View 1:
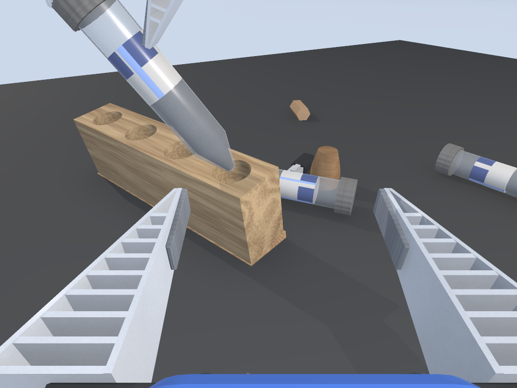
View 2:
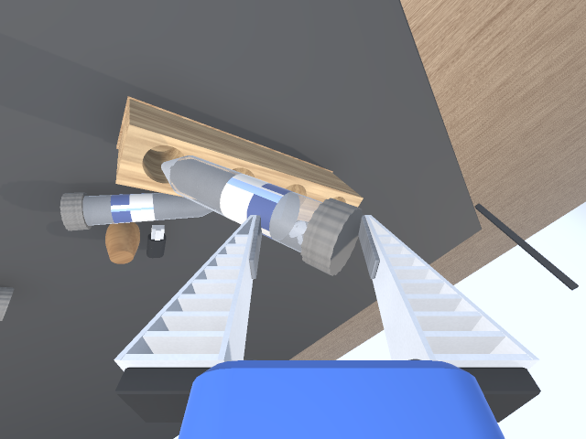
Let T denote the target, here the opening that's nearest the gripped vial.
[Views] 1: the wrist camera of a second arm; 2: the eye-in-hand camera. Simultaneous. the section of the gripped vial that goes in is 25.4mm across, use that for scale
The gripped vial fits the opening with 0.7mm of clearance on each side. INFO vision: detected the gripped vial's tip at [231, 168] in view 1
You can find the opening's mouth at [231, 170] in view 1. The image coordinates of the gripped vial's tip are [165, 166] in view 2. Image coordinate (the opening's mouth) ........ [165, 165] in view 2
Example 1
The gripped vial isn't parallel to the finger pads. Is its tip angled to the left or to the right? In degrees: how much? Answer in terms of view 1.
55° right
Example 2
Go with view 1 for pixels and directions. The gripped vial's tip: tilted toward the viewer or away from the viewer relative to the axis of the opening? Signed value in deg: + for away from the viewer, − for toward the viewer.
-11
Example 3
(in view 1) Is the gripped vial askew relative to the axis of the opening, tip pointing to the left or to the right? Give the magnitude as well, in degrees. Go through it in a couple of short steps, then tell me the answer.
Tip at [231, 168]
50 mm back along its center line: [181, 110]
If it were straight, that would be at [219, 98]
The difference has a component of 40.0 px to the left
At about 1.68 px/mm, that's 40.0 / 1.68 = 23.8 mm
Its back end leans asin(23.8 / 50) = 28° that way, so its tip points to the right
=> 28° right
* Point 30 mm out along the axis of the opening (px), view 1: [224, 131]
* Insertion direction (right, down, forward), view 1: [0.10, 0.77, 0.63]
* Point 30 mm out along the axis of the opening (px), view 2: [170, 186]
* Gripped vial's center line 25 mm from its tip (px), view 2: [190, 177]
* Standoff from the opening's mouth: 1.7 mm
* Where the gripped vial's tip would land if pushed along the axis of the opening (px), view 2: [165, 165]
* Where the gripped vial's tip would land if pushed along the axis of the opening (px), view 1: [232, 170]
